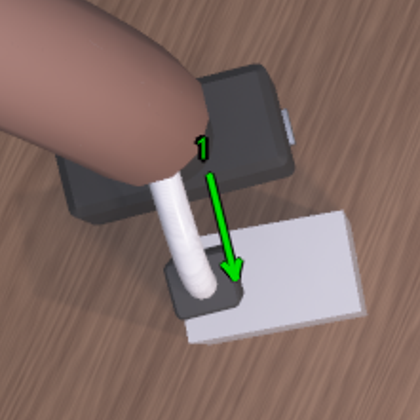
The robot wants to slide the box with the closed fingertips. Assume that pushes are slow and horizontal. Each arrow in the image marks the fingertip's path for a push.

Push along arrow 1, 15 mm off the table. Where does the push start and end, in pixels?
From (209, 175) to (235, 277)

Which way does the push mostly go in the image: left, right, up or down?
down

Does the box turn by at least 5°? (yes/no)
yes
